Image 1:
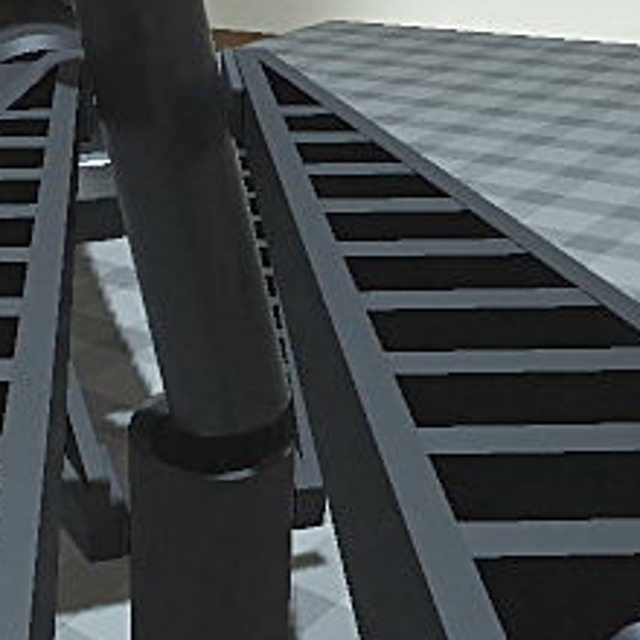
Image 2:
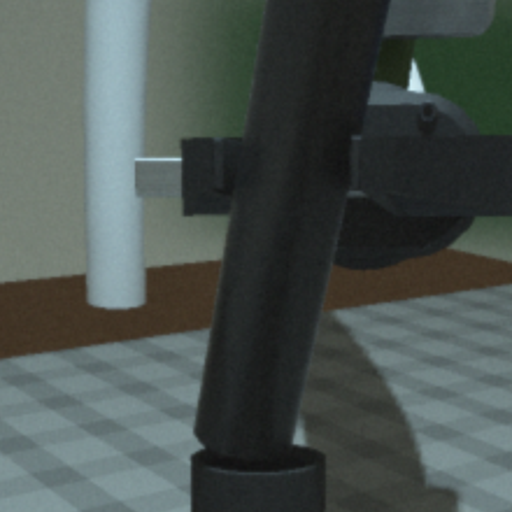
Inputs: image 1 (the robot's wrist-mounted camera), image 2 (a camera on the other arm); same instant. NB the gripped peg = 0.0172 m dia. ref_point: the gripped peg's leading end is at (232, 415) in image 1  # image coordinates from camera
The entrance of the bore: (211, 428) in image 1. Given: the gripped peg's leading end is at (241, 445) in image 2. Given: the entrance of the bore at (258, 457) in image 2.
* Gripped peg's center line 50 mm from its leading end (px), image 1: (154, 72)
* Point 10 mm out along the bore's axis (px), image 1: (212, 366)
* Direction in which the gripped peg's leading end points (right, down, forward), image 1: [0.22, 0.96, 0.16]
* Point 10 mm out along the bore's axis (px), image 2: (258, 399)
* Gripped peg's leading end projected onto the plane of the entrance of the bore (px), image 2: (241, 456)
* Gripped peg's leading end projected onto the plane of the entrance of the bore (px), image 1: (232, 427)
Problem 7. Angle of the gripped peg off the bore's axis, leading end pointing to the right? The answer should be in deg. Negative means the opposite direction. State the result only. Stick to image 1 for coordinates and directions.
12.9
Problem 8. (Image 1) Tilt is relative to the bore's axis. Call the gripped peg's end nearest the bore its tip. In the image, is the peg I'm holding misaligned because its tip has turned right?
Yes
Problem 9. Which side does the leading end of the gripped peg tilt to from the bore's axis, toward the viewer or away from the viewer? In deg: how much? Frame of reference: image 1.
Toward, 7.5 degrees
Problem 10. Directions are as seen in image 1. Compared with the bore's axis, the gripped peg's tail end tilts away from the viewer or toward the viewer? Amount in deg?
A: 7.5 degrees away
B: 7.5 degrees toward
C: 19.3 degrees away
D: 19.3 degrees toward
A
